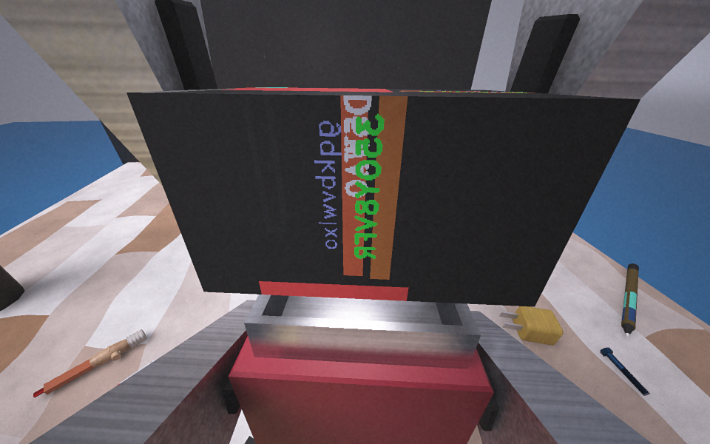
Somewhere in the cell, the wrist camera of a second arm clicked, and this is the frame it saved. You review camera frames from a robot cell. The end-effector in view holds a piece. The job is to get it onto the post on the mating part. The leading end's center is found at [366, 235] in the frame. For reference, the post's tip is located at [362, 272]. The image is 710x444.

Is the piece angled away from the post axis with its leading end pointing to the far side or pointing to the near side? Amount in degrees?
0.0°

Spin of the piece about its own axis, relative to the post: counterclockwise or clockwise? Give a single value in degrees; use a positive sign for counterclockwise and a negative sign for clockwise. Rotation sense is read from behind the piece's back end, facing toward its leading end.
0.0

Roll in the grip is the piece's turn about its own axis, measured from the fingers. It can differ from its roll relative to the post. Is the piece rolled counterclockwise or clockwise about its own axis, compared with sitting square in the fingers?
clockwise

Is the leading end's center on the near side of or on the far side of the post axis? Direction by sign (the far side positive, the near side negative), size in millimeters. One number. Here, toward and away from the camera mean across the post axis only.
0.4

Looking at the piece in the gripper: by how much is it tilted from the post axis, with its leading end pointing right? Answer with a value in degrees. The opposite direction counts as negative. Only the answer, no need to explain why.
0.2
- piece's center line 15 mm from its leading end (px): [369, 157]
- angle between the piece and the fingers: 7.2°
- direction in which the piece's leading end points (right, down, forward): [-0.01, 0.87, 0.49]

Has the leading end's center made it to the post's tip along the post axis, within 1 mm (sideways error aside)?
no
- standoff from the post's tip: 9.1 mm
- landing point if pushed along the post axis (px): [364, 271]
